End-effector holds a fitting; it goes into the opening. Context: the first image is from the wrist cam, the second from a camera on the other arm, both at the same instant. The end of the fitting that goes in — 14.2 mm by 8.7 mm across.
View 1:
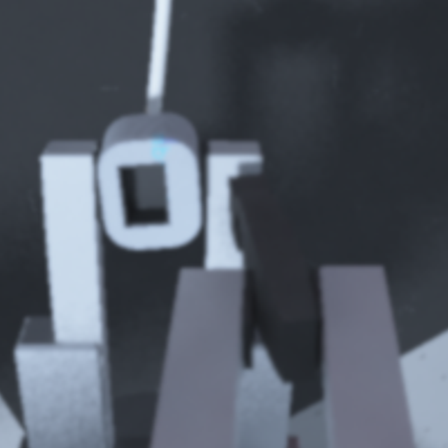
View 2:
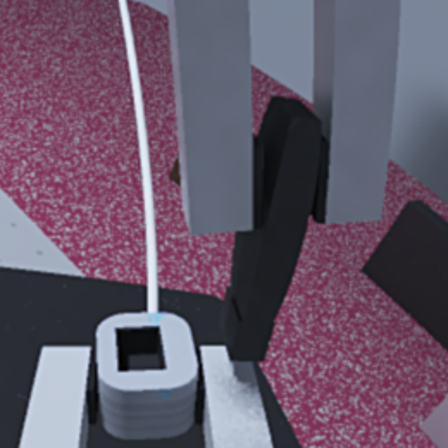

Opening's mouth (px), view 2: (139, 347)
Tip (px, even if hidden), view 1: (246, 199)
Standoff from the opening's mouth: 2 mm
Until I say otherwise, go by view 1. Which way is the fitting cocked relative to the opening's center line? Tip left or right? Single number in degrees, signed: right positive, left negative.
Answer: -6
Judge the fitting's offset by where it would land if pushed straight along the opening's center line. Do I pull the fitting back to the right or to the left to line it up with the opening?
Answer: left
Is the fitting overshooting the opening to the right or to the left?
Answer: right
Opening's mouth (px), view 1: (144, 195)
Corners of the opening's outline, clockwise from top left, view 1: (118, 167), (163, 164), (168, 223), (126, 226)
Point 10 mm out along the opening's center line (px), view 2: (139, 314)
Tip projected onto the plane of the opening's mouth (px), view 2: (239, 348)
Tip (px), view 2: (240, 343)
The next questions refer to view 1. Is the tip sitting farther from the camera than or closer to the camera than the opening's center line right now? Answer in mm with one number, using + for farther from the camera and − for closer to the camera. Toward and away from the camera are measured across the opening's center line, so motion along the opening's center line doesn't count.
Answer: 1
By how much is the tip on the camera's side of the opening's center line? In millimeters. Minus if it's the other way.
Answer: -1
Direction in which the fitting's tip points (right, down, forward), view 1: [-0.19, -0.57, 0.80]
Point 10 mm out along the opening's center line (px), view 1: (142, 216)
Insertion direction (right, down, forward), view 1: [-0.09, -0.58, 0.81]
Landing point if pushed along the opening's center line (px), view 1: (245, 196)
